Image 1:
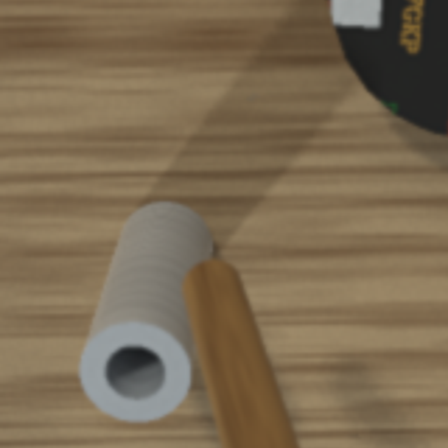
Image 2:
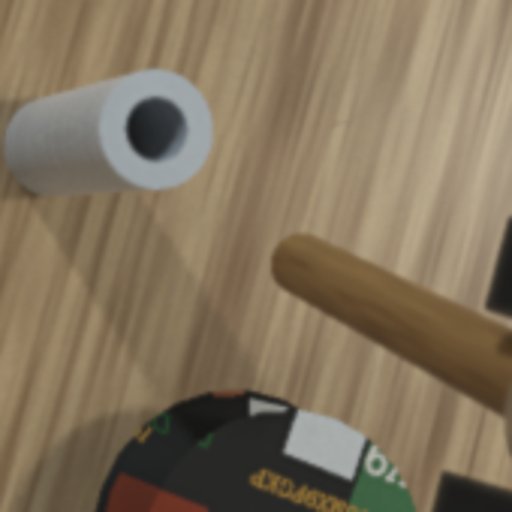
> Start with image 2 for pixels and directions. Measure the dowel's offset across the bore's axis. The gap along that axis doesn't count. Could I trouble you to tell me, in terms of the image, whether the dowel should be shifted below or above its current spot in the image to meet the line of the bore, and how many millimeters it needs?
Above, 16.0 mm

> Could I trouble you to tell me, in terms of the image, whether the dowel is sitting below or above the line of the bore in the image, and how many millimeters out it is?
Below, 16.0 mm

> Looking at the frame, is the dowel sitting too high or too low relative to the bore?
Too low

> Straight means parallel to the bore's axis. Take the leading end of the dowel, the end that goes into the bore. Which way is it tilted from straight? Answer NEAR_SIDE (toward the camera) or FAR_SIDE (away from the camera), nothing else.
FAR_SIDE

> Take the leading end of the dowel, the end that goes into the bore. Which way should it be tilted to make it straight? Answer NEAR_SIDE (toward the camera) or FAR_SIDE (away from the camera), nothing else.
NEAR_SIDE

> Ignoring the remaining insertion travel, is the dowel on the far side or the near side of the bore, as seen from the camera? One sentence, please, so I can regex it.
It is on the far side.

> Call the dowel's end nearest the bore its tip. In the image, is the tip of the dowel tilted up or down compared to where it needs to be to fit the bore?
up
